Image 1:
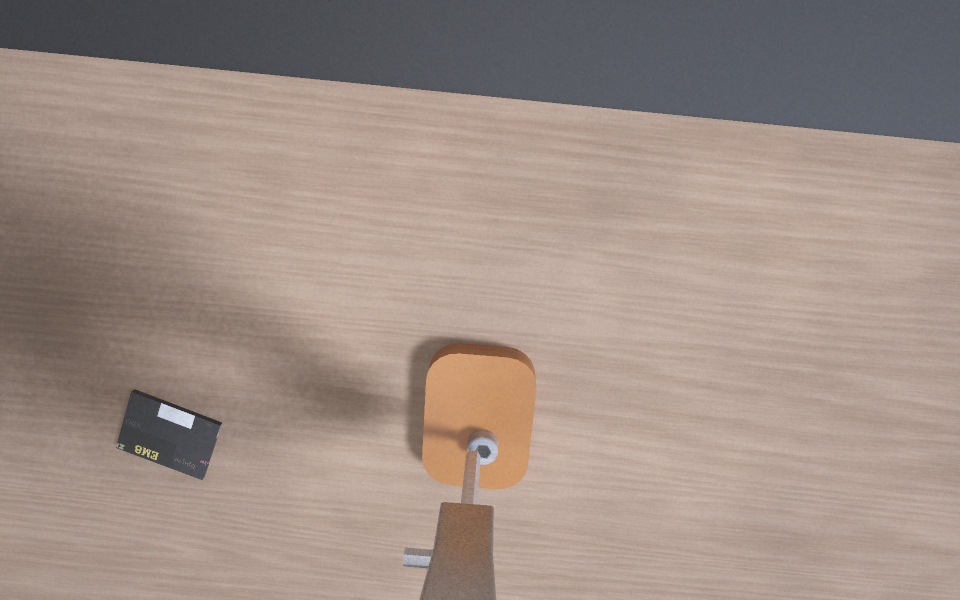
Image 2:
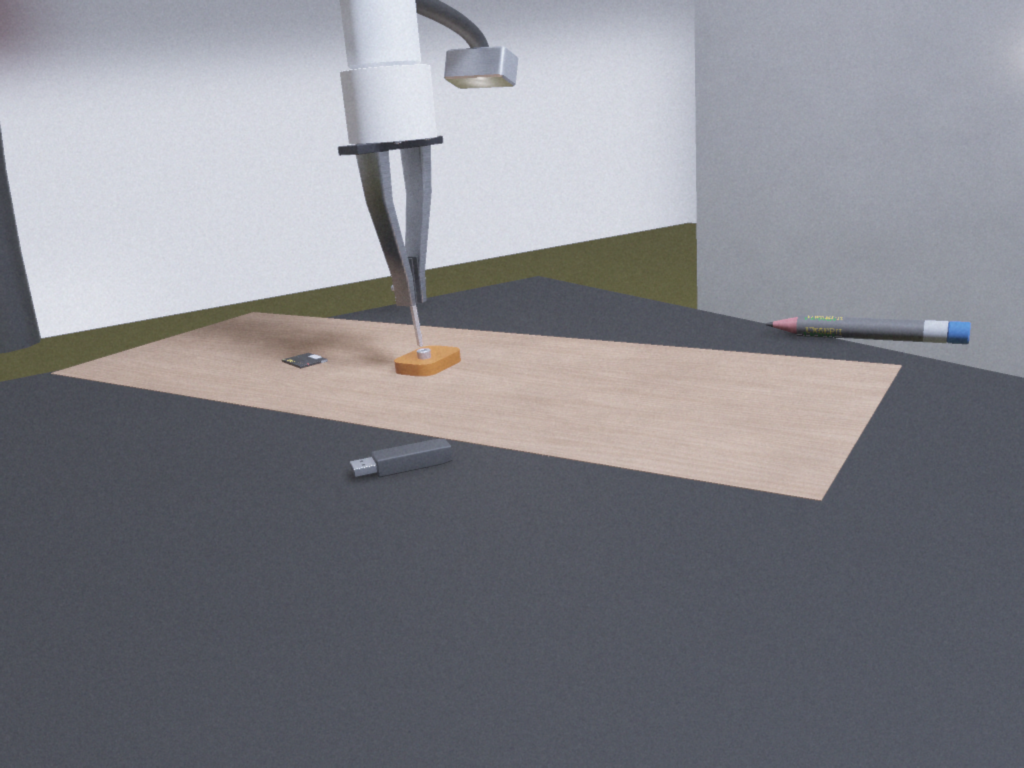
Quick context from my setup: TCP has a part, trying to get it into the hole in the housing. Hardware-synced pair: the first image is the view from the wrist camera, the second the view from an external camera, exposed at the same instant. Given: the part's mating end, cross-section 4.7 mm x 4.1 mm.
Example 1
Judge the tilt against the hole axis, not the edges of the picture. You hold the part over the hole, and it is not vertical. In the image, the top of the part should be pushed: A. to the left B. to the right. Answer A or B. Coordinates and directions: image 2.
B

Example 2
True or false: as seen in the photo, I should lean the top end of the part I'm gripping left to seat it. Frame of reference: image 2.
False

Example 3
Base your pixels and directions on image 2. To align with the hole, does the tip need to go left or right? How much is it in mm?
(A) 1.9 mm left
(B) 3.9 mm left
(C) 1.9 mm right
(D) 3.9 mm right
C

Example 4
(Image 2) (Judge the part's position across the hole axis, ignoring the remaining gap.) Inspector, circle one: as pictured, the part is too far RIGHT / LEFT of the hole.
Left

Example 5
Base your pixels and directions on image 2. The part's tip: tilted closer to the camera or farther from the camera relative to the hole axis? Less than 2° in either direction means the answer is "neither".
Farther

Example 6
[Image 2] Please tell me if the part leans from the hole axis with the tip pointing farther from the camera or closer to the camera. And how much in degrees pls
5° farther
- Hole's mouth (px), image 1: (482, 452)
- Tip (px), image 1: (473, 455)
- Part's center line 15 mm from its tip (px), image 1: (470, 486)
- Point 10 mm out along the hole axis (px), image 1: (481, 469)
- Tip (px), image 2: (420, 345)
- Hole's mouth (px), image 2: (423, 350)
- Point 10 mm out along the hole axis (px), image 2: (421, 337)
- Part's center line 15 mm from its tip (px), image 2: (416, 326)
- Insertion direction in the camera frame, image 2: [0.08, 0.95, 0.30]
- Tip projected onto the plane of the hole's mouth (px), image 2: (420, 349)
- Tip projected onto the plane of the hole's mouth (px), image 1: (473, 449)

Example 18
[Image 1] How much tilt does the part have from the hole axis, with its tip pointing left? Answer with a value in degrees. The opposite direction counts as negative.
0

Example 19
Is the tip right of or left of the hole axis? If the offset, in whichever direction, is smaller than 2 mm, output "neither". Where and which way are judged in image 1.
Left

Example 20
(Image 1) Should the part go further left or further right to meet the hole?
right

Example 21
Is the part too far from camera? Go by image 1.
No
